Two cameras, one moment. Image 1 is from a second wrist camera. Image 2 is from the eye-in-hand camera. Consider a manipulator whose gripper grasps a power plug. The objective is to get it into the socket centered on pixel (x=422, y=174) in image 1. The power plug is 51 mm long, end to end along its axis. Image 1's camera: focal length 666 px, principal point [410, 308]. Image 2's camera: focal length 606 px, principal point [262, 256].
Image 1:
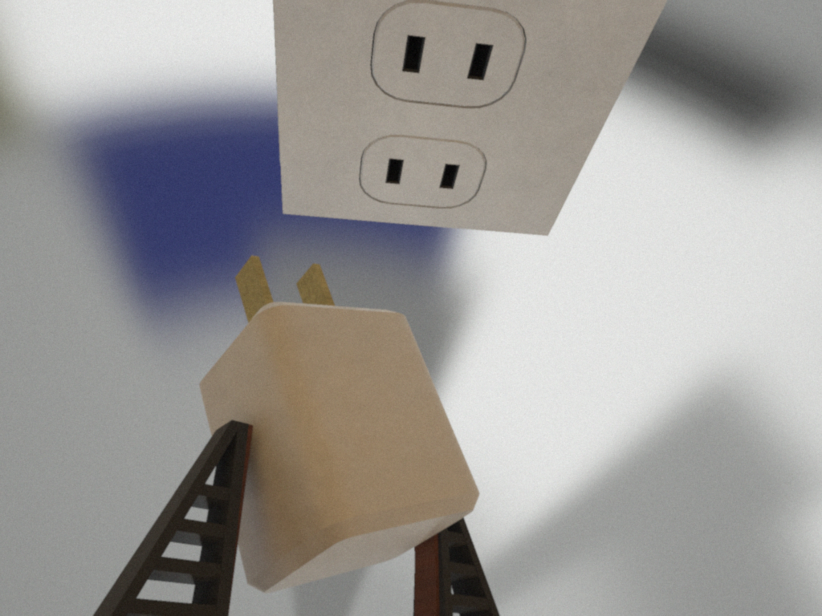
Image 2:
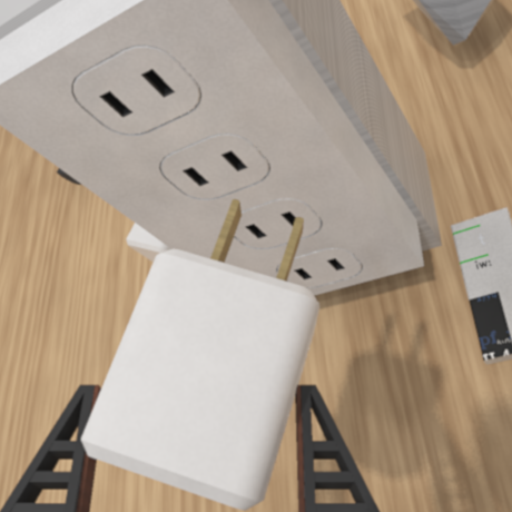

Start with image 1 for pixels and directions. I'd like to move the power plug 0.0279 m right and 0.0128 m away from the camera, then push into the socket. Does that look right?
No. Tilt the power plug's back end 21° left, pivoting on its leading end. Turn it 31° counterclockwise, as seen from its back end. Then make that move, and push it straight in.
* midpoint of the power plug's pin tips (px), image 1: [277, 269]
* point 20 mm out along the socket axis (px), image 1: [422, 244]
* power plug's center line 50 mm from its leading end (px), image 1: [368, 541]
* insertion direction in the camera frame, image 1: [0.00, -0.85, 0.52]
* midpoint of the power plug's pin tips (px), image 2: [268, 214]
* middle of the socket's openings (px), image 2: [136, 94]
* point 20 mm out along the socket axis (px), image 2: [127, 160]
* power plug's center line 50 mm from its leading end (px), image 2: [177, 474]
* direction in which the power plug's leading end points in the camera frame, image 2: [0.31, -0.89, 0.33]
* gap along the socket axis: 0.0373 m
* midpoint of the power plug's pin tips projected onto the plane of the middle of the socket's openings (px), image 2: [267, 79]
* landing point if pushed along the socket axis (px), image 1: [296, 122]

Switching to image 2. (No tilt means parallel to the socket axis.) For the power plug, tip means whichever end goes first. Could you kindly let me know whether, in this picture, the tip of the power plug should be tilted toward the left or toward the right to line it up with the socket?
The tip should be tilted toward the left.

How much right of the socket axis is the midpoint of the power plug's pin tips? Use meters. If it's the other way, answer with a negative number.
0.0295

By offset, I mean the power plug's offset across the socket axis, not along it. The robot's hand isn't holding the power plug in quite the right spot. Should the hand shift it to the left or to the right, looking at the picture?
It should shift it to the left.
